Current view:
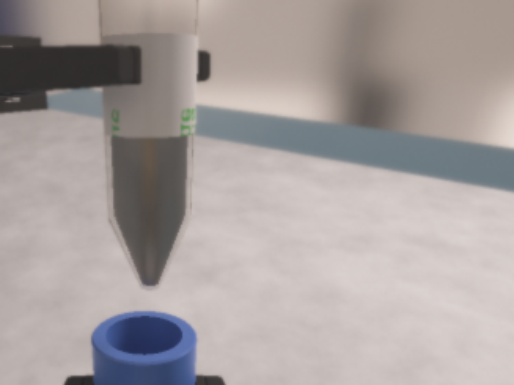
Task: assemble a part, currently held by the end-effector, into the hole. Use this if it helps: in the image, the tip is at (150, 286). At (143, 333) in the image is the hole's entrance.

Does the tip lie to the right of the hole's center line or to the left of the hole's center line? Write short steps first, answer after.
Tip at (150, 286), hole at (143, 333)
Gap along the axis ≈ 11.3 mm
Pushed straight in, it lands at (150, 336)
Its miss has a component of 6.4 px right
Scale that way ≈ 4.84 px/mm
Offset = 6.4 / 4.84 = 1.3 mm
Final answer: Right
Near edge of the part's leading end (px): (150, 290)
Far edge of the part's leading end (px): (150, 282)
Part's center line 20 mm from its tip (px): (149, 184)
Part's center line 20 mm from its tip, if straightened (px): (149, 184)
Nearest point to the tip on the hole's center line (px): (143, 284)
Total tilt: 0°
